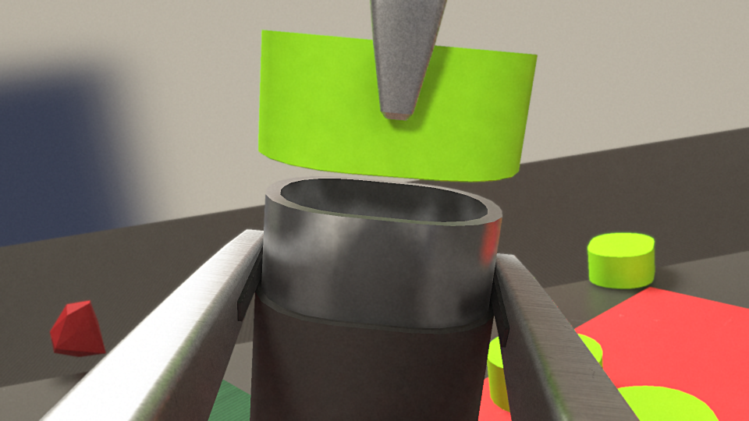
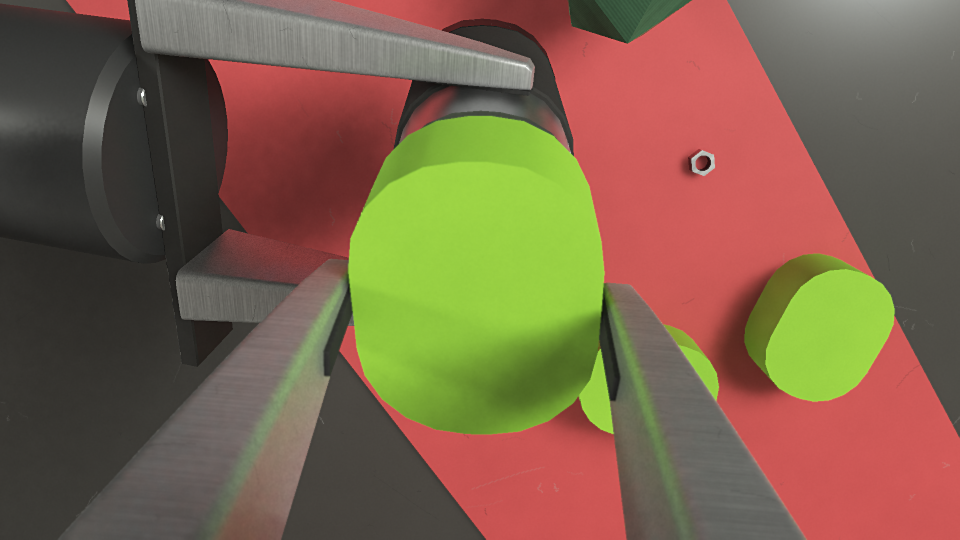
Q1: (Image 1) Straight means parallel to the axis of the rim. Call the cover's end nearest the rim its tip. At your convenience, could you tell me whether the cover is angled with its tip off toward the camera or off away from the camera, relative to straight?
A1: Away
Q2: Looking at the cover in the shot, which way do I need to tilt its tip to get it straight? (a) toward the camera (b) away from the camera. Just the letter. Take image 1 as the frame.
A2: a
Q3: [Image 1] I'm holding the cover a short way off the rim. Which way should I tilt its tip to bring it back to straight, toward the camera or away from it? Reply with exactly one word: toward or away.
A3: toward
